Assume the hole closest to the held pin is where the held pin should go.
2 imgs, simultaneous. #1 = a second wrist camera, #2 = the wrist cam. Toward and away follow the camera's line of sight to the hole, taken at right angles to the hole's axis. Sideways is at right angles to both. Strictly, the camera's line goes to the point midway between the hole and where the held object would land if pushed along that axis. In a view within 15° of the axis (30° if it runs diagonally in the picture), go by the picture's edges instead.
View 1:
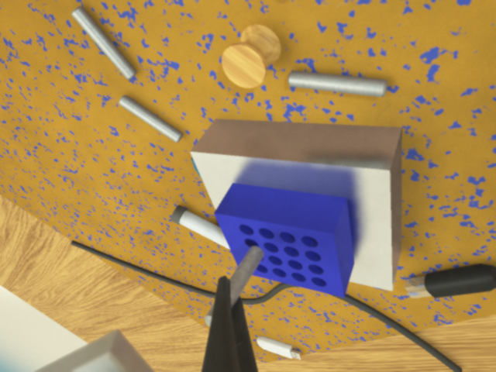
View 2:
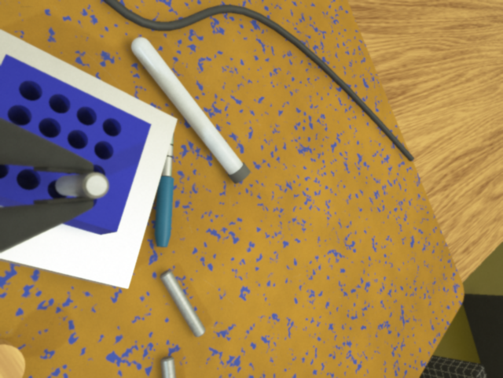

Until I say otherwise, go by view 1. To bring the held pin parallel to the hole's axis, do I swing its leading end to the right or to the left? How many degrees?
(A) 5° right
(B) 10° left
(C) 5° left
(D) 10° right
C

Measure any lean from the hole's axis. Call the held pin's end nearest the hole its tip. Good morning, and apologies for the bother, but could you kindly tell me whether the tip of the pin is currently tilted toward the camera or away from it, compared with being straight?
Away
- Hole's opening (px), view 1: (266, 233)
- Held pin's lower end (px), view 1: (257, 250)
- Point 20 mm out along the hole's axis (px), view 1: (250, 266)
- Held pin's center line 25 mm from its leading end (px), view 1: (233, 289)
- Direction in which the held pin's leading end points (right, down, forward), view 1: [0.44, -0.56, 0.70]
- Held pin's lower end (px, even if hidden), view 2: (65, 185)
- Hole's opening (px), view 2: (58, 189)
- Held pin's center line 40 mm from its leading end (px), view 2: (93, 185)
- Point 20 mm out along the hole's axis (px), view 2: (72, 181)
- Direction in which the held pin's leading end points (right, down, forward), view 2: [-0.58, 0.00, 0.82]
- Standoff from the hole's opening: 10.6 mm
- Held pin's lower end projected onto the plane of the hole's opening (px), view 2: (59, 189)
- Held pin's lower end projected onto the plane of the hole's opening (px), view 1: (266, 233)
